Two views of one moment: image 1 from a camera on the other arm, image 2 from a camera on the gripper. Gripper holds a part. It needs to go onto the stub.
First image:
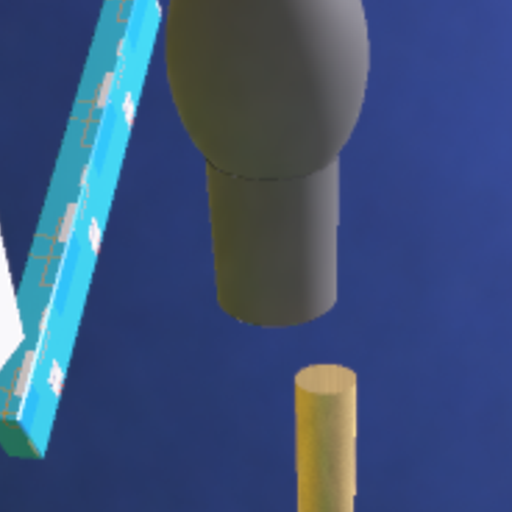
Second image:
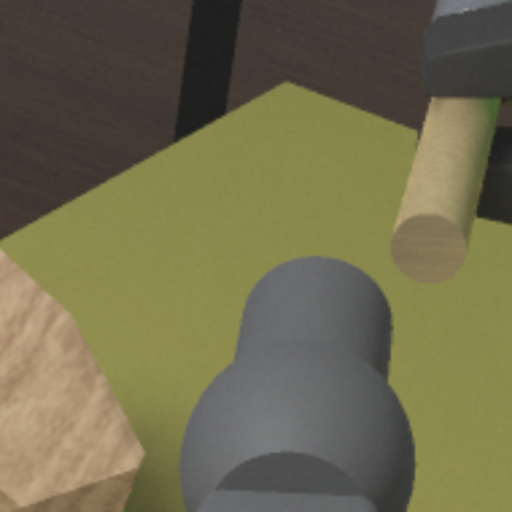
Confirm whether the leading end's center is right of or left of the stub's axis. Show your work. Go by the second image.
Leading end at (317, 323), stub at (428, 248)
Gap along the axis ≈ 4.9 mm
Pushed straight on, it lands at (326, 296)
Its miss has a component of 85.1 px left
Scale that way ≈ 11.86 px/mm
Offset = 85.1 / 11.86 = 7.2 mm
=> left

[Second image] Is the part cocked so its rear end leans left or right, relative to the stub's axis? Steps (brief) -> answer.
Leading end at (317, 323)
20 mm back along its center line: (300, 446)
If it were straight, that would be at (278, 445)
The difference has a component of 21.1 px right
At about 13.0 px/mm, that's 21.1 / 13.0 = 1.6 mm
Its rear end leans asin(1.6 / 20) = 5° that way, so its leading end points left
=> right

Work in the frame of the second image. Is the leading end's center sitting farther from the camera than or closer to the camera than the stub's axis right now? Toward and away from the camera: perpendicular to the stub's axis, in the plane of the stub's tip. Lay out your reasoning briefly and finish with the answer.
The second image: leading end at (317, 323), stub at (428, 248)
The first image: leading end at (277, 298), stub at (325, 378)
Let g be the gap along the axis, d the offset away from the second image's camera, and s the offset to the right in the second image
s ≈ -7.2 mm
In the second image it looks 8.1 mm out along the axis: 0.45 g + 0.89 d + 0.04 s = 8.1
In the first image it looks 8.3 mm out along the axis: 0.89 g + 0.1 d - 0.45 s = 8.3
Solving: g = 4.9 mm, d = 6.9 mm
=> farther
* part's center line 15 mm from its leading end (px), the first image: (271, 150)
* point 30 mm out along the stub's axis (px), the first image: (325, 43)
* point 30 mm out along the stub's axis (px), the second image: (382, 430)
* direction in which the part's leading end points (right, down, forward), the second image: [0.10, -0.61, 0.79]
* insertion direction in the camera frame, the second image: [0.18, -0.60, 0.78]
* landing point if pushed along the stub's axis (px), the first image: (278, 341)

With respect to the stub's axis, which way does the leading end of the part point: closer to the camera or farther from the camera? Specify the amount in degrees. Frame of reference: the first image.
5° farther

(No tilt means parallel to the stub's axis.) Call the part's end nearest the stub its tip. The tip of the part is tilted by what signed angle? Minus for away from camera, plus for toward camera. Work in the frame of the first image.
-5°
